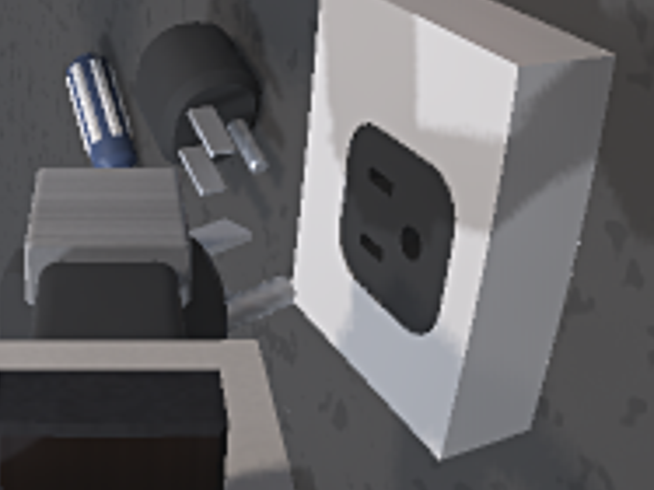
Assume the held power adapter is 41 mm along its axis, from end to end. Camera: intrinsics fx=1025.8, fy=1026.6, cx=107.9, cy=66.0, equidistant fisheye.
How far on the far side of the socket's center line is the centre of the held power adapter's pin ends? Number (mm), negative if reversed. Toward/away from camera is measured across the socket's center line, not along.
-0.4
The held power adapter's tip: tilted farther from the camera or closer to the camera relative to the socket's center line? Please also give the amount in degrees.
Farther, 13°
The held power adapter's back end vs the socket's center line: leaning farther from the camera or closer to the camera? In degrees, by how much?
Closer, 13°
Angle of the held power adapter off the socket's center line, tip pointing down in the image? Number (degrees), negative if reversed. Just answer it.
-10
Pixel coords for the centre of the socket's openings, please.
(391, 227)
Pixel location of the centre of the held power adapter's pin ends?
(260, 275)
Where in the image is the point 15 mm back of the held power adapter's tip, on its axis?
(185, 306)
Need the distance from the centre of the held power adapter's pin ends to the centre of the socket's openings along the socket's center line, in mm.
25.7 mm
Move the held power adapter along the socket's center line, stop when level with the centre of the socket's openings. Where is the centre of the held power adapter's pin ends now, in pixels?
(397, 249)
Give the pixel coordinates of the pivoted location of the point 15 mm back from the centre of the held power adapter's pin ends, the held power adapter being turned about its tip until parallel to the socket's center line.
(171, 291)
